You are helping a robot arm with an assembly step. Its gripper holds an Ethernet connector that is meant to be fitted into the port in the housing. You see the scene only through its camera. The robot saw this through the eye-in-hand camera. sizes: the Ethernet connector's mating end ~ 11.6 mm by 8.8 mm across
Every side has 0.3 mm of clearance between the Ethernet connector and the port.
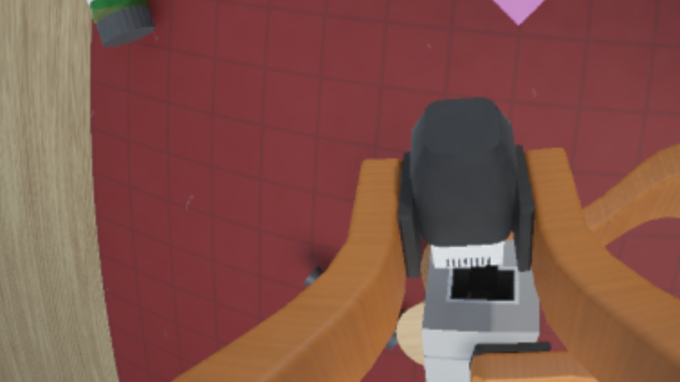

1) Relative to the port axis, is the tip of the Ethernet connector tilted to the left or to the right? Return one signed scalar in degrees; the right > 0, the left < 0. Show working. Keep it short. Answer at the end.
Tip at (467, 250)
30 mm back along its center line: (463, 159)
If it were straight, that would be at (473, 144)
The difference has a component of 8.5 px to the left
At about 7.31 px/mm, that's 8.5 / 7.31 = 1.2 mm
Its tail end leans asin(1.2 / 30) = 2° that way, so its tip points to the right
=> 2

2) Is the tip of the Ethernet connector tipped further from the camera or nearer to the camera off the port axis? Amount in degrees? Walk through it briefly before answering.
If it were straight, the Ethernet connector would be seen about 30° from end-on
It's seen about 25° from end-on
Its tail end leans 30 - 25 = 5° nearer to the camera, so its tip points further from the camera
=> 5° further
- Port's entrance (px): (483, 284)
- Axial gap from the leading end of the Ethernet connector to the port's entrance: 13.5 mm
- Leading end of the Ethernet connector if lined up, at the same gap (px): (487, 251)
